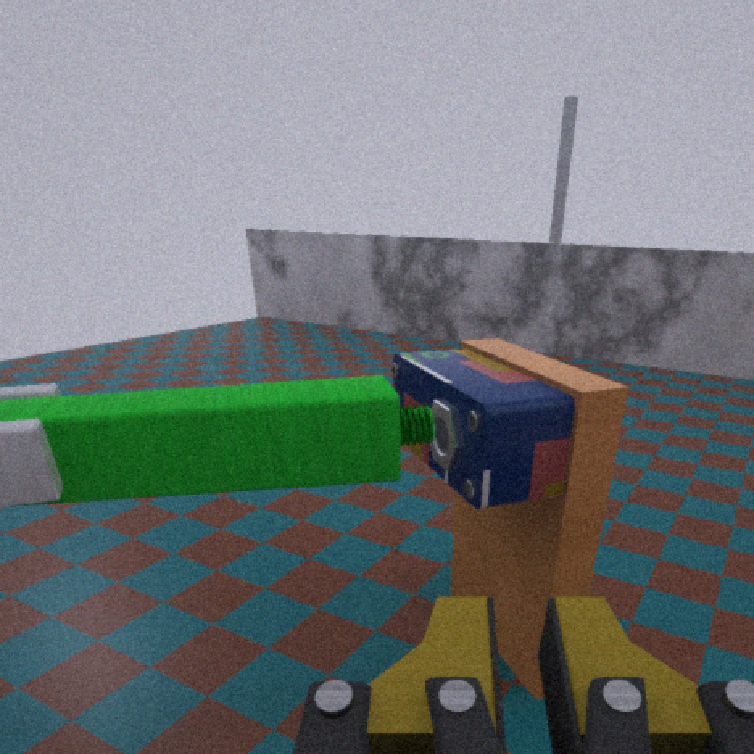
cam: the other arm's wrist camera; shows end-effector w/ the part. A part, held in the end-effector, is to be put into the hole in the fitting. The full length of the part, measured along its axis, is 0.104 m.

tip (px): [429, 424]
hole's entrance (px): [440, 435]
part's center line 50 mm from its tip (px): [224, 438]
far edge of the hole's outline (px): [433, 436]
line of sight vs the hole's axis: 67 degrees
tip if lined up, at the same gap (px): [398, 441]
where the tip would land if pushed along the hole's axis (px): [477, 419]
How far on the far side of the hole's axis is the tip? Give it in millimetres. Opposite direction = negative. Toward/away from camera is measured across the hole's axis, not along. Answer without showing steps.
-26
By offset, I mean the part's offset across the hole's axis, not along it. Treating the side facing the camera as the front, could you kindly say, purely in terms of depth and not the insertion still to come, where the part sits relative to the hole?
In front of it
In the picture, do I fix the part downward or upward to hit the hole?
Fix it downward in the picture.
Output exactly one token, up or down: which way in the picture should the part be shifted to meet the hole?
down
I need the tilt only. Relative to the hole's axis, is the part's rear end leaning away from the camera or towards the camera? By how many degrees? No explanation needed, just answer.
away, 8 degrees
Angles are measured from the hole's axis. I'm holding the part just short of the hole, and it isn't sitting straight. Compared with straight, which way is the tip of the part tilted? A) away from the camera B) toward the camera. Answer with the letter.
B
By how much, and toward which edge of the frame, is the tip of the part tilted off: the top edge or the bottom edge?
3° toward the bottom edge
